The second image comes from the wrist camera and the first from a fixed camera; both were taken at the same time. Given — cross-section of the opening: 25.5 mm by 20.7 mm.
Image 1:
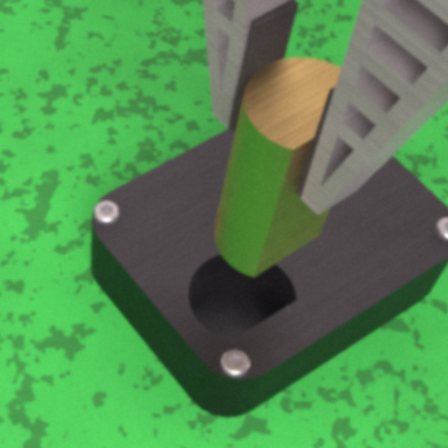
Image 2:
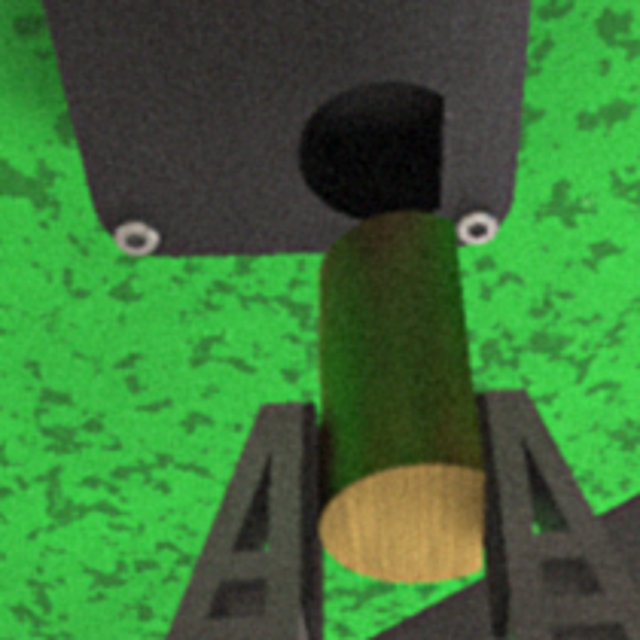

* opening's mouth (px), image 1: (242, 296)
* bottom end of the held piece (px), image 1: (266, 235)
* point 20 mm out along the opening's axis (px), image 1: (257, 246)
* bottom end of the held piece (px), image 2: (405, 277)
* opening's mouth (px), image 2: (387, 156)
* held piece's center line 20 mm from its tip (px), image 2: (414, 396)
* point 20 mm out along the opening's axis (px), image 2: (393, 252)
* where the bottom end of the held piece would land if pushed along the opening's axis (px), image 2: (396, 153)
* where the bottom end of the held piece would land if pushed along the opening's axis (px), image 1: (247, 299)
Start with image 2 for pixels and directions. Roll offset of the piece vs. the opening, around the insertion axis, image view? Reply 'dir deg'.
ccw 2
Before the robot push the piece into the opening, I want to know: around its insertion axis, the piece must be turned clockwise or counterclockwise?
Clockwise
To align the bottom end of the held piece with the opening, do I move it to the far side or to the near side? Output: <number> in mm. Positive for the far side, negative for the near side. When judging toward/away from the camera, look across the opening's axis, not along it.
0
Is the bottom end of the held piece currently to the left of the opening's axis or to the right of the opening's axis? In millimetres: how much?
right, 1 mm
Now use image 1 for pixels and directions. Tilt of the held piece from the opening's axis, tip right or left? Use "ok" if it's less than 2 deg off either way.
ok
